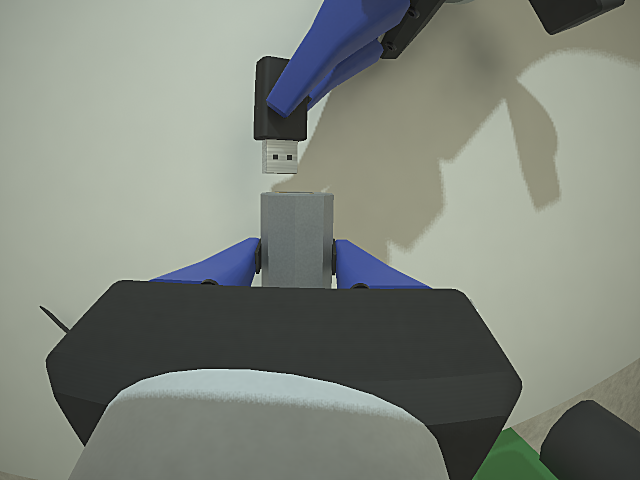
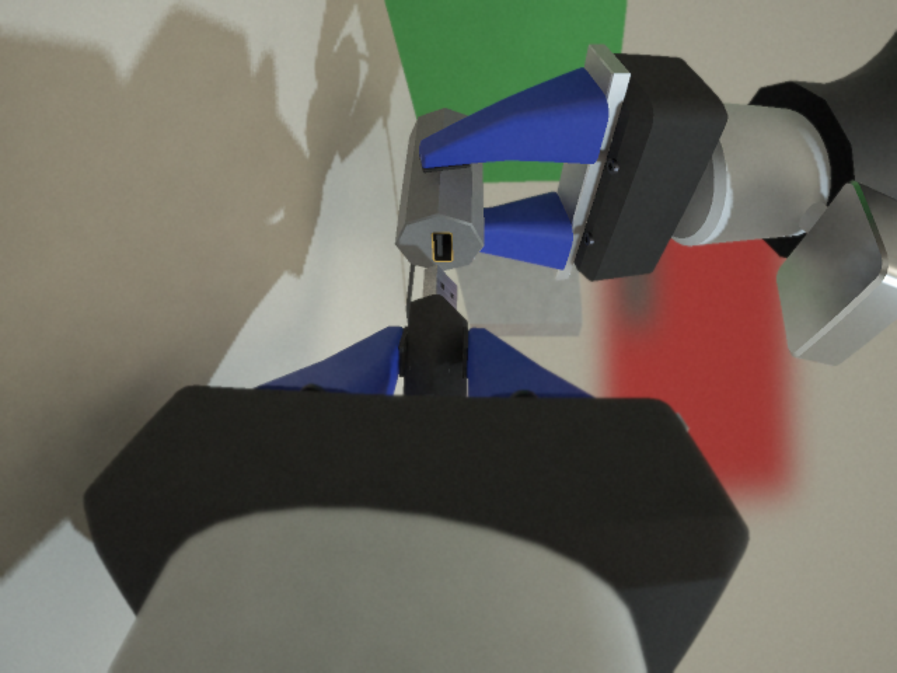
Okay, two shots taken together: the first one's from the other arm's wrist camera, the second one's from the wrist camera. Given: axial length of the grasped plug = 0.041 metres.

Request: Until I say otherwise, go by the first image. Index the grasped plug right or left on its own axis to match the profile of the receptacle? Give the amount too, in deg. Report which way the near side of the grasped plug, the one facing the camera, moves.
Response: 29° left

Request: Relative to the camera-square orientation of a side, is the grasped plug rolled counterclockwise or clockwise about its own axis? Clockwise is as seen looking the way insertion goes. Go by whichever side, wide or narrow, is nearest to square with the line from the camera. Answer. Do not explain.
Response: counterclockwise

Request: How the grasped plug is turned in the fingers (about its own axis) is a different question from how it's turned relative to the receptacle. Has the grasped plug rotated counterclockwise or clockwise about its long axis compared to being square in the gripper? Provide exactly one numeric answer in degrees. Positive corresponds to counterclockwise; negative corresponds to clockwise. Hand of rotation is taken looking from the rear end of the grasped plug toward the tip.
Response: 29
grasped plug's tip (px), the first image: (279, 173)
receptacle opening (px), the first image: (294, 192)
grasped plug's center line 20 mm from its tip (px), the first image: (280, 118)
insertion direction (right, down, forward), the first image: [-0.02, 0.99, 0.17]
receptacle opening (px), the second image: (442, 247)
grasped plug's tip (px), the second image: (441, 277)
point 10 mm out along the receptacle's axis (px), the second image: (441, 275)
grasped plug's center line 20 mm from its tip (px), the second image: (438, 336)
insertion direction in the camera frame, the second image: [0.03, -0.87, 0.49]
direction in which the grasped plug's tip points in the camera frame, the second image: [0.03, -0.87, 0.49]
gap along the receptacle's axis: 6.7 mm
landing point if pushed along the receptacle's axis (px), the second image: (442, 259)
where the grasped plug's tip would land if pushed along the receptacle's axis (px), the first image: (279, 192)
